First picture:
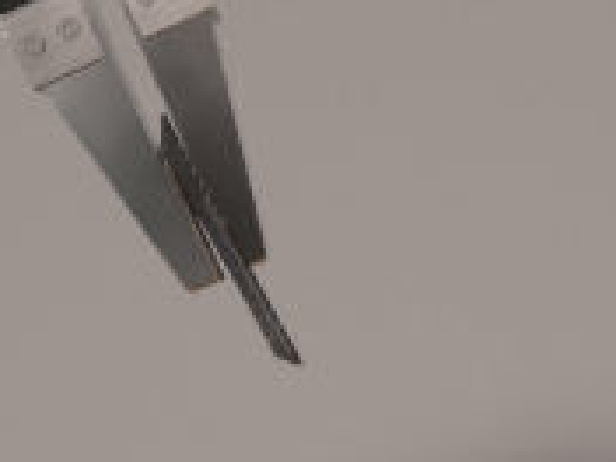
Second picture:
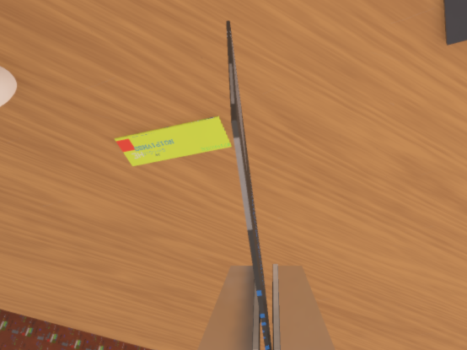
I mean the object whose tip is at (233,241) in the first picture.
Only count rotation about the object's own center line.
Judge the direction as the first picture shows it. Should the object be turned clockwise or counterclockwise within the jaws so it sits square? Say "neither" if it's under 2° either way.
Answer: Clockwise

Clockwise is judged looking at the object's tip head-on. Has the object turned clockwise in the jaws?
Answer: No

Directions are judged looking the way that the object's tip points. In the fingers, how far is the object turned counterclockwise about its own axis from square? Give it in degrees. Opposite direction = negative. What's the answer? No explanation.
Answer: -4.7

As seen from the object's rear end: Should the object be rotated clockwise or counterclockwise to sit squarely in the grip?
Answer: Counterclockwise
